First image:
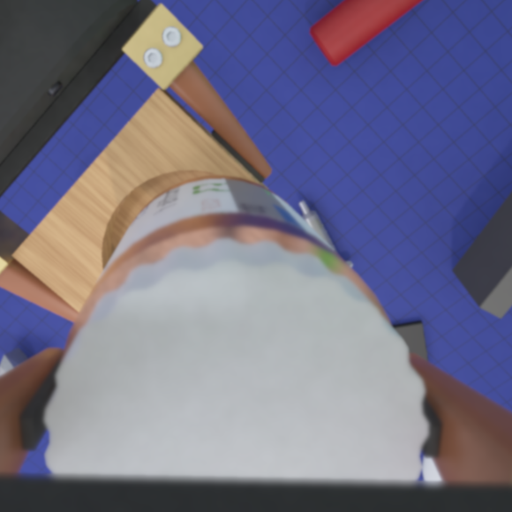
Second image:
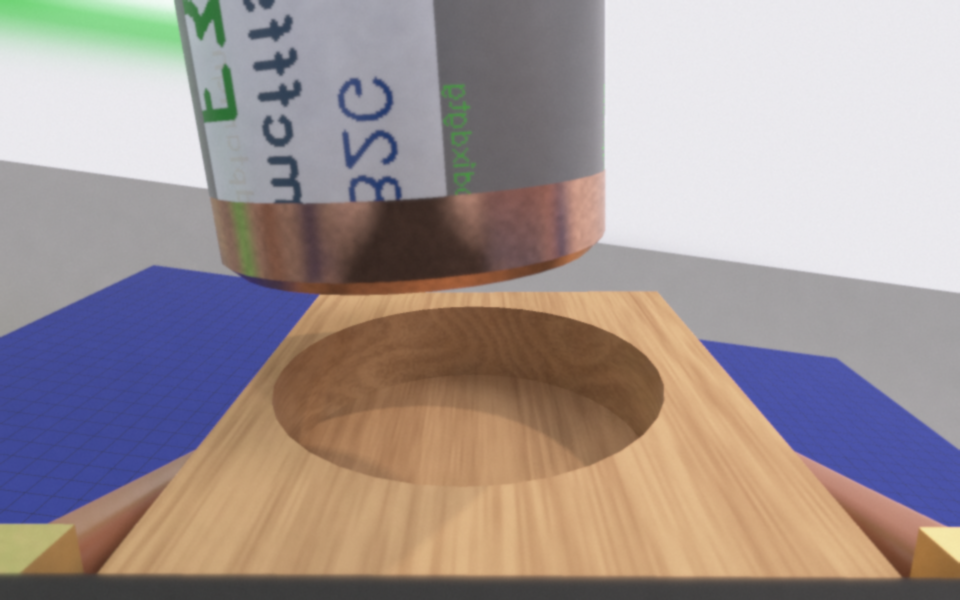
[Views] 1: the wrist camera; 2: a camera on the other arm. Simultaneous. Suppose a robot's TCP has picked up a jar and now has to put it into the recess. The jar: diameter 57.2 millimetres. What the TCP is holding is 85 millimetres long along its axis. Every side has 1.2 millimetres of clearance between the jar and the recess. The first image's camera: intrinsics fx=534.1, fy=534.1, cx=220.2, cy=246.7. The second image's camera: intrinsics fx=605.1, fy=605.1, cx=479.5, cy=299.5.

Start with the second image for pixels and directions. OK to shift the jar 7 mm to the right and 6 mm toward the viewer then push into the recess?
No. Tilt the jar's rear end 2.6° to the right and 2.7° toward the viewer, pivoting on its leading end. Then make that move, and guide it straight in.
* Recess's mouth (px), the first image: [191, 260]
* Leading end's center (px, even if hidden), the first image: [217, 271]
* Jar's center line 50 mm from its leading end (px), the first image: [225, 341]
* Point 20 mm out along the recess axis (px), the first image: [185, 278]
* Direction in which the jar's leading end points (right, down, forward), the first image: [-0.04, -0.24, 0.97]
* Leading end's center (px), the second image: [418, 247]
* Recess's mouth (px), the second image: [469, 370]
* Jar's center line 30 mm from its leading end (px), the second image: [401, 40]
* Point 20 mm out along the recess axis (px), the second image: [467, 247]
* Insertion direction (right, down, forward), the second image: [0.01, 0.94, 0.33]
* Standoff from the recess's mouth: 19 mm
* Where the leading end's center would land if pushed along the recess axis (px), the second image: [423, 356]
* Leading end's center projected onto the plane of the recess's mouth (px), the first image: [218, 254]
